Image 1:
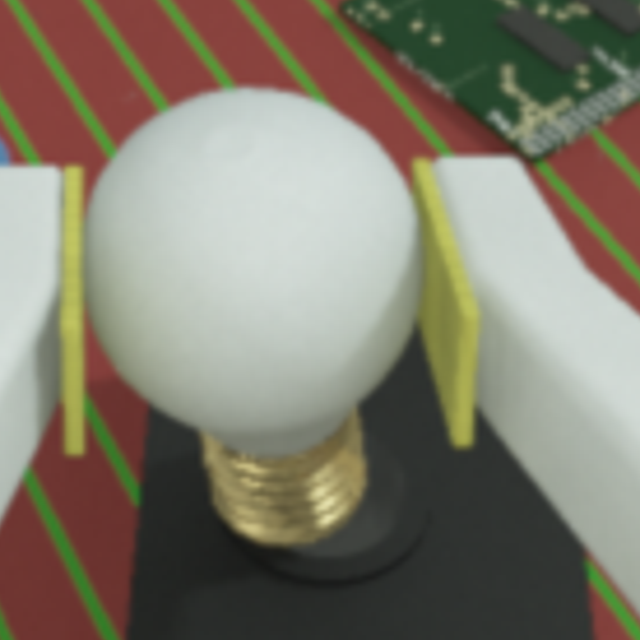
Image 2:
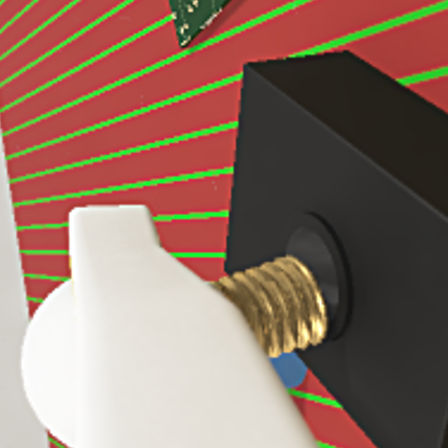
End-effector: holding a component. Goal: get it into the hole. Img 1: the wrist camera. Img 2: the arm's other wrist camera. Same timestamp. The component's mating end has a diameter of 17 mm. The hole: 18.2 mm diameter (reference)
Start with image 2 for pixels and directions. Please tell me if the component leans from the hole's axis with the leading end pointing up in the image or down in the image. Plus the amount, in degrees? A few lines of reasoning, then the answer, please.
Leading end at [304, 298]
50 mm back along its center line: [48, 386]
If it were straight, that would be at [42, 347]
The difference has a component of 39.2 px down in the image
At about 5.92 px/mm, that's 39.2 / 5.92 = 6.6 mm
Its tail end leans asin(6.6 / 50) = 8° that way, so its leading end points up in the image
Answer: Up, 8°
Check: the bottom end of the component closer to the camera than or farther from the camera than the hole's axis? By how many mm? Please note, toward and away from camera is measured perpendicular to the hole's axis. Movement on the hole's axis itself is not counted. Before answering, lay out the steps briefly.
Image 2: leading end at [304, 298], hole at [310, 277]
Image 1: leading end at [289, 482], hole at [322, 484]
Let g be the gap along the axis, d the offset away from image 2's camera, and s the offset downward in image 2
s ≈ 3.5 mm
In image 2 it looks 1.8 mm out along the axis: 0.88 g + 0.48 d = 1.8
In image 1 it looks -3.6 mm across the axis (right is positive): -0.66 d - 0.75 s = -3.6
Solving: g = 1.2 mm, d = 1.5 mm
Answer: Farther, 1.5 mm
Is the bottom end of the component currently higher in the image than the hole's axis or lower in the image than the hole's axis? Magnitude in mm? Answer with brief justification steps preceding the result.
Leading end at [304, 298], hole at [310, 277]
Gap along the axis ≈ 1.3 mm
Pushed straight in, it lands at [310, 297]
Its miss has a component of 19.4 px down in the image
Scale that way ≈ 5.56 px/mm
Offset = 19.4 / 5.56 = 3.5 mm
Answer: Lower, 3.5 mm
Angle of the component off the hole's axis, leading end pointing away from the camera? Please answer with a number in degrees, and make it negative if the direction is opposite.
-3
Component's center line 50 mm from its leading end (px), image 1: [234, 170]
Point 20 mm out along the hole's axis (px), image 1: [332, 368]
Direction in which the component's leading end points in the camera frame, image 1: [0.17, 0.75, 0.64]
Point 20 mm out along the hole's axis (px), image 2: [209, 295]
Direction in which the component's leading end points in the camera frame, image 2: [0.94, -0.28, 0.21]
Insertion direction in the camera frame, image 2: [0.96, -0.15, 0.25]
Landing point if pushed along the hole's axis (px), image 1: [288, 489]
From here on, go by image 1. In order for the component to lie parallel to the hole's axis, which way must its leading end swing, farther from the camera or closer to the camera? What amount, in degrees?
Closer, 2°
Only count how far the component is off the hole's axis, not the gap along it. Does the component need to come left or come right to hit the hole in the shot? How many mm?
Right, 3.6 mm
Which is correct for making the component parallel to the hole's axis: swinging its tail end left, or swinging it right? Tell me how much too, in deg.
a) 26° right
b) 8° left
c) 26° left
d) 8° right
d
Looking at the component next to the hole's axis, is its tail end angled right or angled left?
Left
